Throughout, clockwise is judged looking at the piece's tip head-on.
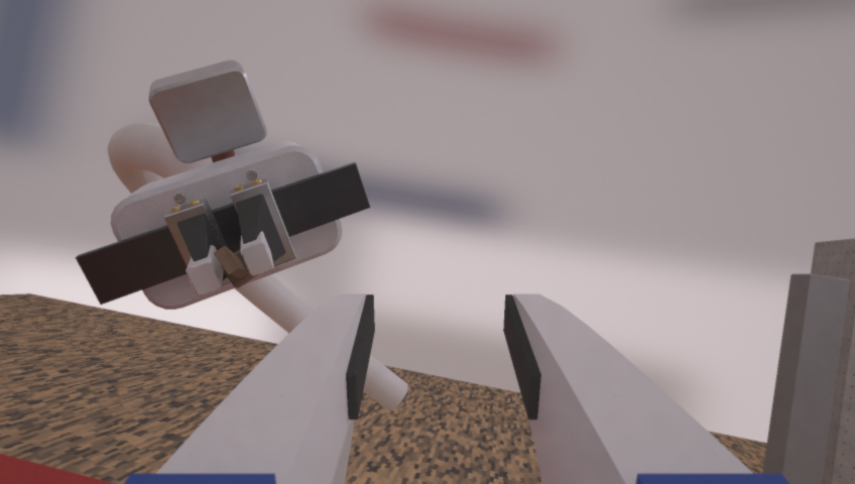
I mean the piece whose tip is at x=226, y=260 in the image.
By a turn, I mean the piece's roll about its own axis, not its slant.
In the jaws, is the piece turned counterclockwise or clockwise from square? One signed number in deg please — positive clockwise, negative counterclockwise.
-14
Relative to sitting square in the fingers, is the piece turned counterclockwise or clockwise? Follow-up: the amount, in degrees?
counterclockwise, 14 degrees
